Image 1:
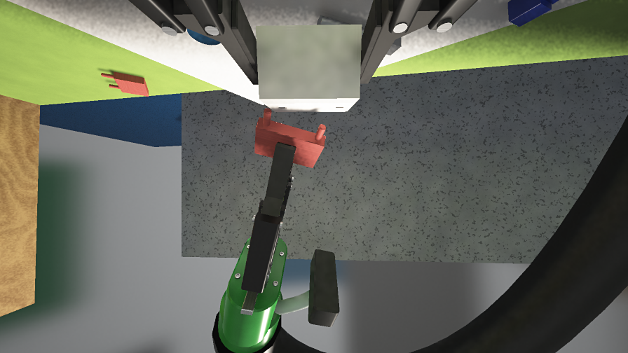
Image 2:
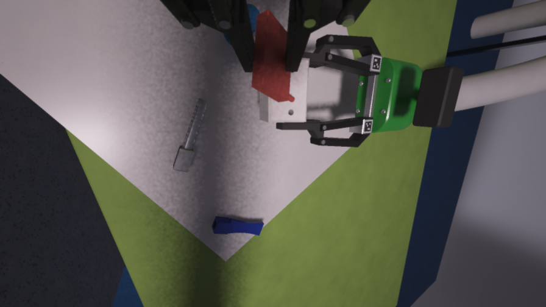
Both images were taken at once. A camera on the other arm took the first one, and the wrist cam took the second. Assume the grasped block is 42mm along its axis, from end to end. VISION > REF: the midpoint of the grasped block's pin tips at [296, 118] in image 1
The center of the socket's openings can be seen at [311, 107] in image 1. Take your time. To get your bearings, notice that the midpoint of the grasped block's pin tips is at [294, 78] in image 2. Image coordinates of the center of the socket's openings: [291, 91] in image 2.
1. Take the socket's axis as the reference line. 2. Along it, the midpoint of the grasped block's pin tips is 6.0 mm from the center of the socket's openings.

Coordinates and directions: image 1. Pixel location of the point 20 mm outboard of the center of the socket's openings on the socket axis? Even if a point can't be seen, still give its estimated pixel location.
[311, 142]

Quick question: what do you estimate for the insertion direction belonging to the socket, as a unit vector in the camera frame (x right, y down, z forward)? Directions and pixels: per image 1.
[0.00, -0.99, -0.16]

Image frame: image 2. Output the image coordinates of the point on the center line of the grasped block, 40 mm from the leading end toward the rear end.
[261, 49]

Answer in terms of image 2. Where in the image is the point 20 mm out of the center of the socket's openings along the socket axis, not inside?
[302, 89]

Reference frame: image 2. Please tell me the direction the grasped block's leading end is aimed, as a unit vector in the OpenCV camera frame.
[0.57, 0.09, 0.82]

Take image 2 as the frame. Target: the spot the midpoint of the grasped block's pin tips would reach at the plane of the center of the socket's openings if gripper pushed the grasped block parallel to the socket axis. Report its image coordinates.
[291, 79]

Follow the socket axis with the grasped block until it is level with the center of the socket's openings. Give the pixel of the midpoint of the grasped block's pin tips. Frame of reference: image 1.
[295, 107]

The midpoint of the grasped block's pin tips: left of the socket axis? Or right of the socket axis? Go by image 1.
Left

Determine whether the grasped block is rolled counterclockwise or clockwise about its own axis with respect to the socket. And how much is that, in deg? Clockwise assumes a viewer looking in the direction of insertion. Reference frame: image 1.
Clockwise, 1°

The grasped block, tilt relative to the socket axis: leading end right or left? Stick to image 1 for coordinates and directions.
Right

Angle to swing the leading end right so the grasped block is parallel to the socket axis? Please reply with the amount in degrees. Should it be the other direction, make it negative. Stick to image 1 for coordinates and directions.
-13

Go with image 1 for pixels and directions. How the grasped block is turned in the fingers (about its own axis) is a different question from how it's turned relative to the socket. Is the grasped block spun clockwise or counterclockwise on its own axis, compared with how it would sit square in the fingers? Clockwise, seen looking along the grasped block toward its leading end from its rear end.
Clockwise

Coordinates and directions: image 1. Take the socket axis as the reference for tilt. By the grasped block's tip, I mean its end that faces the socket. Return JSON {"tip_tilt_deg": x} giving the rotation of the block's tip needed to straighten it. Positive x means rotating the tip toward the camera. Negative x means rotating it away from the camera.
{"tip_tilt_deg": -54}

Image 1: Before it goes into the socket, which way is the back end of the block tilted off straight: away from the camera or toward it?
The back end is tilted 54° away from the camera.

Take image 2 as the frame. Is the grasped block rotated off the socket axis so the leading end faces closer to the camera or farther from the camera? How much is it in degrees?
Farther, 49°
